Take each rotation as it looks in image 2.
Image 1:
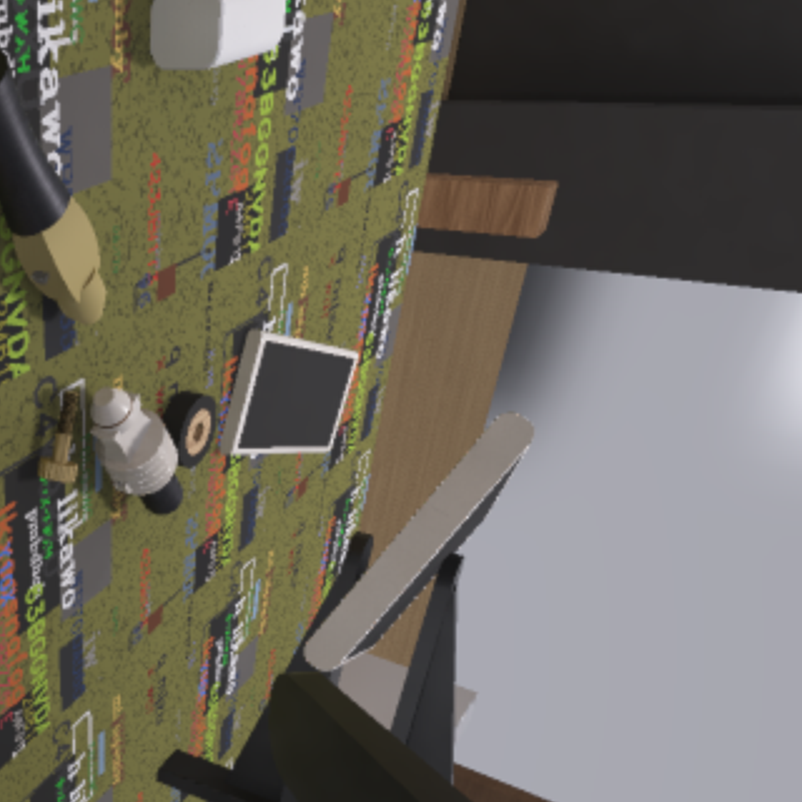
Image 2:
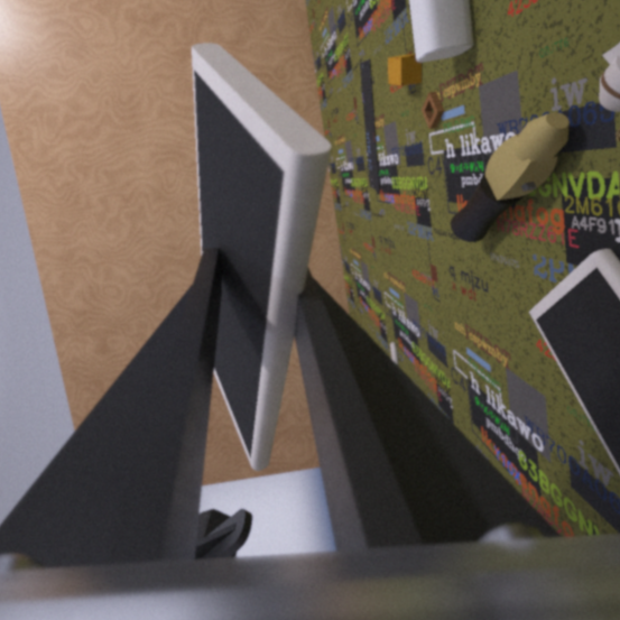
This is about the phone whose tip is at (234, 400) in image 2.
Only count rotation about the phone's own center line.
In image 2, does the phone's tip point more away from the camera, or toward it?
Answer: Away

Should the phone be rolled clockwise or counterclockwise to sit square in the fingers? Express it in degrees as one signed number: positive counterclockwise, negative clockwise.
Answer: -21.9
